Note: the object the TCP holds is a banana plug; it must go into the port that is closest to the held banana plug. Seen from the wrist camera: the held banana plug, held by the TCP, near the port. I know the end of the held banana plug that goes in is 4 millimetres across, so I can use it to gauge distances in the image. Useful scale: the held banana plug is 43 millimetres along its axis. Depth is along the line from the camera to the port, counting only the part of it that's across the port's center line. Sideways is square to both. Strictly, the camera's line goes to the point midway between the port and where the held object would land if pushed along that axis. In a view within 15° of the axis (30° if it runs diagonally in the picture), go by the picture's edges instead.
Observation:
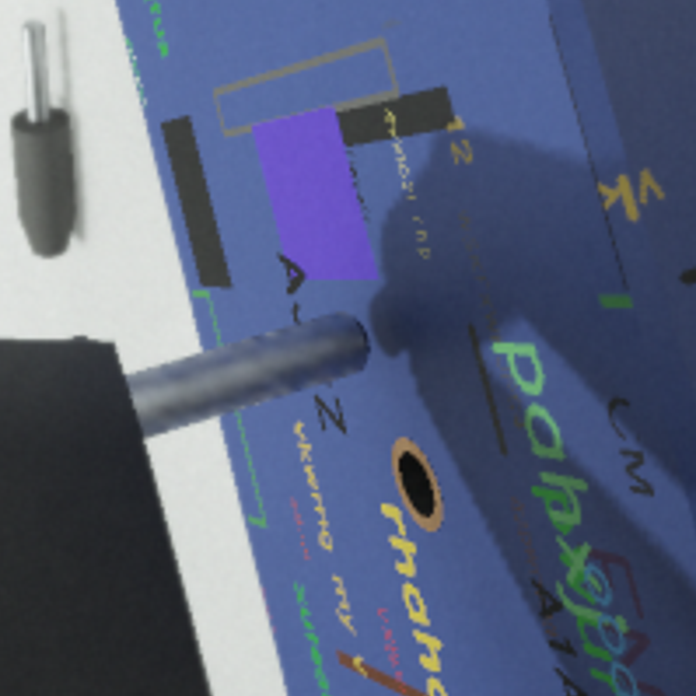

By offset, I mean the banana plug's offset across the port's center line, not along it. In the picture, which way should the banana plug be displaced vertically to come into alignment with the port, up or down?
Down
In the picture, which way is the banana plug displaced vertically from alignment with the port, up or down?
Up
